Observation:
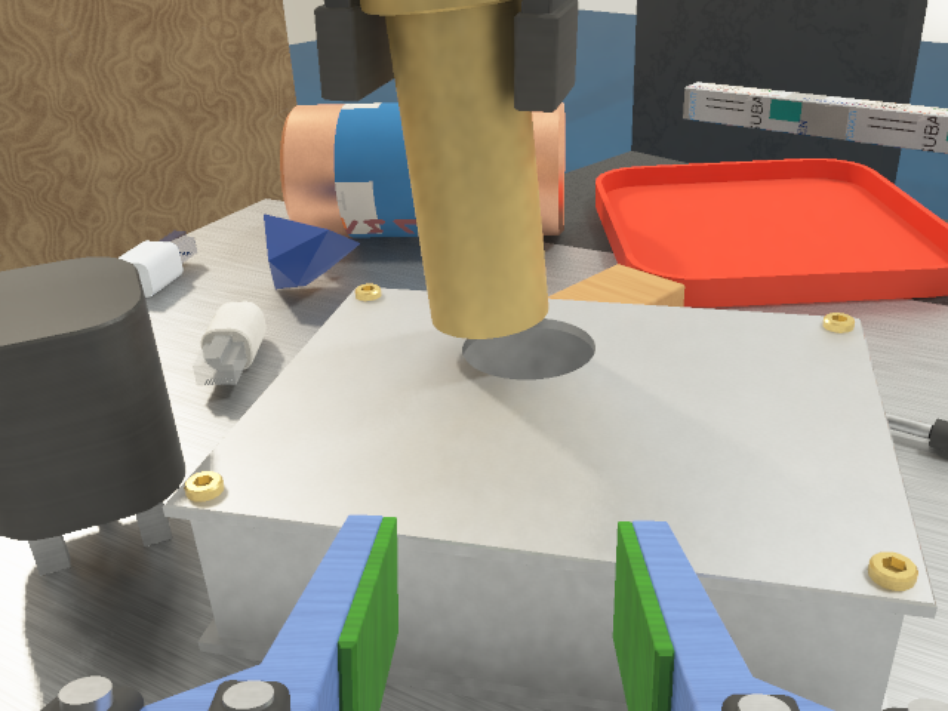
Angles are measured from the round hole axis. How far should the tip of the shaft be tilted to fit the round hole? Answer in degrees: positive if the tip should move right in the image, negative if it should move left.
-4°
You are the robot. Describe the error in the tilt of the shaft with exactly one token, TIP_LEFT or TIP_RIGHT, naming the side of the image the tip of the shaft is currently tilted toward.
TIP_RIGHT
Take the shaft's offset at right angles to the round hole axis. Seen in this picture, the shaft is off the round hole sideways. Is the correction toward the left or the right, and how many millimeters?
Toward the right, 9 mm
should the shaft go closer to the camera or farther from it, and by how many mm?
closer to the camera, 2 mm
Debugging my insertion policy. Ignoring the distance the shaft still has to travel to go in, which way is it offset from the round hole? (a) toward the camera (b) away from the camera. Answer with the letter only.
b
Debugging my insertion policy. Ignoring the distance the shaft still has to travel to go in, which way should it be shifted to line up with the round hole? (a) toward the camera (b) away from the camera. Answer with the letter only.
a
